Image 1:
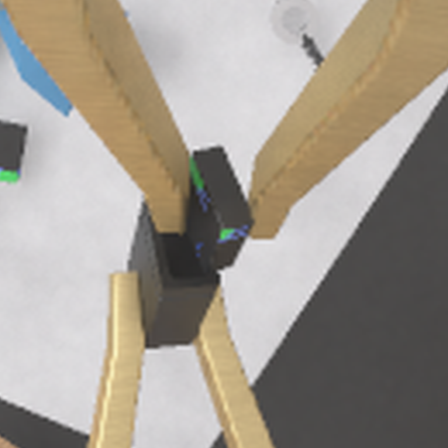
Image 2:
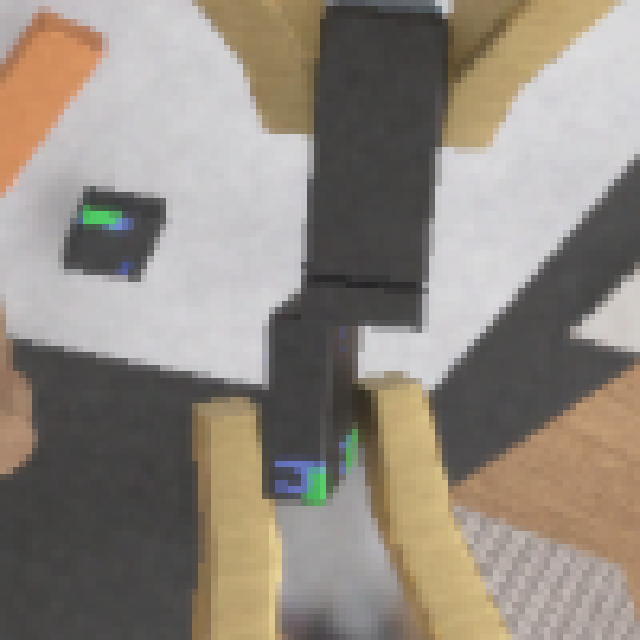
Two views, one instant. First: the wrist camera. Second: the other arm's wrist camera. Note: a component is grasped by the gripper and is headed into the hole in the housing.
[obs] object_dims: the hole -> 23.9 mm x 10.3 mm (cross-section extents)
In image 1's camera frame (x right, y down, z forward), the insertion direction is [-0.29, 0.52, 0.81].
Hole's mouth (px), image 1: (181, 237)
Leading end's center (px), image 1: (204, 233)
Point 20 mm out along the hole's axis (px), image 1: (196, 194)
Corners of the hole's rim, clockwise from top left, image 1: (154, 200), (191, 198), (210, 276), (170, 279)
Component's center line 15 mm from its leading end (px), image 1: (215, 206)
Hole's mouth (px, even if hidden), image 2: (362, 297)
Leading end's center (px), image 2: (317, 300)
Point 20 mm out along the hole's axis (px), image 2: (351, 439)
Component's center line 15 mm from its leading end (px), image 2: (313, 410)
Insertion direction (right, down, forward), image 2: [0.10, -0.99, -0.13]
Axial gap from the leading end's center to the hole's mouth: 1.0 mm
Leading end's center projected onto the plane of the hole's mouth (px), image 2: (317, 293)
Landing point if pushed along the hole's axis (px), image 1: (203, 235)

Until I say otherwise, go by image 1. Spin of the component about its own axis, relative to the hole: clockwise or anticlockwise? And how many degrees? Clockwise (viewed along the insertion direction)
Anticlockwise, 10°

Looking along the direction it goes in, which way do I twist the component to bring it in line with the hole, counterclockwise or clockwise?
Twist it 10° clockwise.

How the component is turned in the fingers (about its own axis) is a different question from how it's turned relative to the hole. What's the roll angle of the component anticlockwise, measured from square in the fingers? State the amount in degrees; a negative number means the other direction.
+25

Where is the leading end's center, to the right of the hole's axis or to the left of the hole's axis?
Right

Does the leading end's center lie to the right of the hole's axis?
Yes

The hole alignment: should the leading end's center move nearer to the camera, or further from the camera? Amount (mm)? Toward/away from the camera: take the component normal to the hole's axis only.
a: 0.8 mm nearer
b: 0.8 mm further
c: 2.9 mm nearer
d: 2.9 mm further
c

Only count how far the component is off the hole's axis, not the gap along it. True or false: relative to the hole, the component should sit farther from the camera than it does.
False

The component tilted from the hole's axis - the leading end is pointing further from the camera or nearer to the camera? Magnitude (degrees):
Further, 5°

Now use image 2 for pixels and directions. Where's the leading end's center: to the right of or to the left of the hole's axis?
Left

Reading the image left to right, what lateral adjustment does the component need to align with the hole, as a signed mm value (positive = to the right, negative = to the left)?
+5.9 mm
